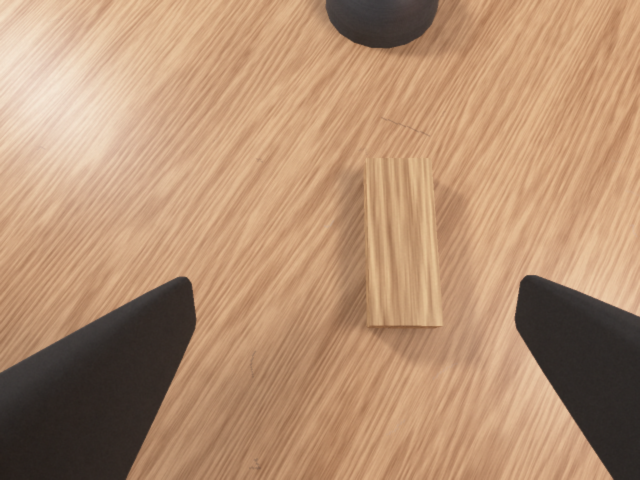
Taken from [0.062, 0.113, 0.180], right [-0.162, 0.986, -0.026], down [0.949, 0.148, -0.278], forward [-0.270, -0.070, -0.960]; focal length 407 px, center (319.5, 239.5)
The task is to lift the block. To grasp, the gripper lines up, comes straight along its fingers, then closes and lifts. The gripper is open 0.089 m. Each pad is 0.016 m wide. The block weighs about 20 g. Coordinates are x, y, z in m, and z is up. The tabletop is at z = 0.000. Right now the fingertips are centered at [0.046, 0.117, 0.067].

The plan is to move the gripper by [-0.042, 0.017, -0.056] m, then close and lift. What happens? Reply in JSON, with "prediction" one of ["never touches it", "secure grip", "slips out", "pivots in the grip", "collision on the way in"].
{"prediction": "secure grip"}
